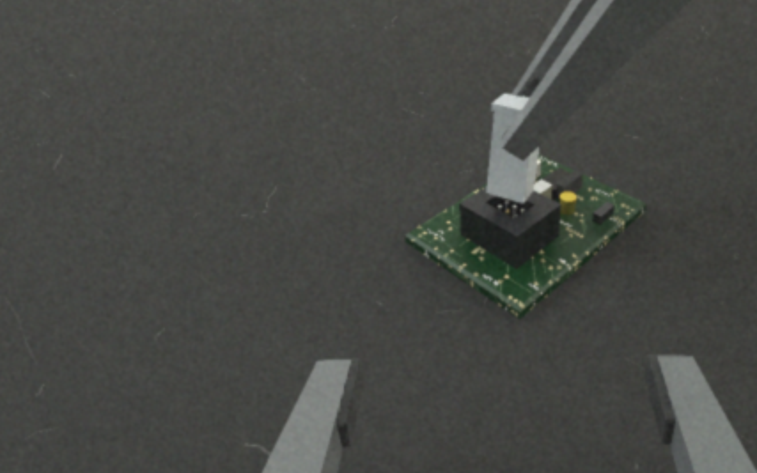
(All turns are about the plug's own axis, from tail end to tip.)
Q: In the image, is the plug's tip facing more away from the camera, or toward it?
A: away
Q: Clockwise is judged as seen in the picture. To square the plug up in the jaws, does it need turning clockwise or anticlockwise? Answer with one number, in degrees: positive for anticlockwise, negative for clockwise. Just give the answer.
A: +18.5
